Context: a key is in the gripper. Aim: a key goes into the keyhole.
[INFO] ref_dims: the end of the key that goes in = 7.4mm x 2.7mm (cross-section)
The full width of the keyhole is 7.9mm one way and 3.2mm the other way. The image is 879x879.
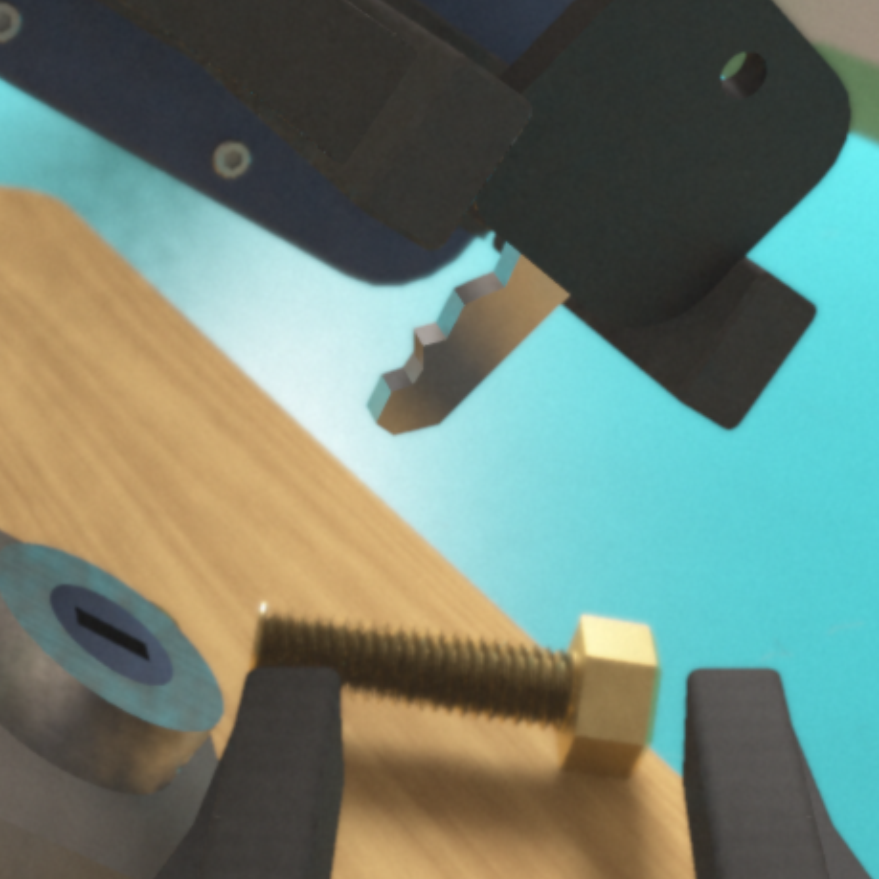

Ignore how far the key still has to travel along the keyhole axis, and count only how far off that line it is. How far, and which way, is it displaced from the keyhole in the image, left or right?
6.4 mm right
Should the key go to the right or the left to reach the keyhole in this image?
The left
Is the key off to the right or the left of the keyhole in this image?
The right
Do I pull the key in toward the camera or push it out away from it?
Push it out away from the camera, 10.8 mm.
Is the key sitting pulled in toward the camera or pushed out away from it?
Pulled in toward the camera, 10.8 mm.
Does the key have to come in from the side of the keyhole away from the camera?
No
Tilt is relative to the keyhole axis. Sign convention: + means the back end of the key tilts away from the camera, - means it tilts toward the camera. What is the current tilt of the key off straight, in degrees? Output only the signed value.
-2
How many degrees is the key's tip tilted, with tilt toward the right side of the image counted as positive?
-6°
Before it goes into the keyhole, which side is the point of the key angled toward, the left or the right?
It's angled toward the left.
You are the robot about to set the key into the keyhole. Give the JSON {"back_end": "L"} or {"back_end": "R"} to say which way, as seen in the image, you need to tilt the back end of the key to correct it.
{"back_end": "L"}
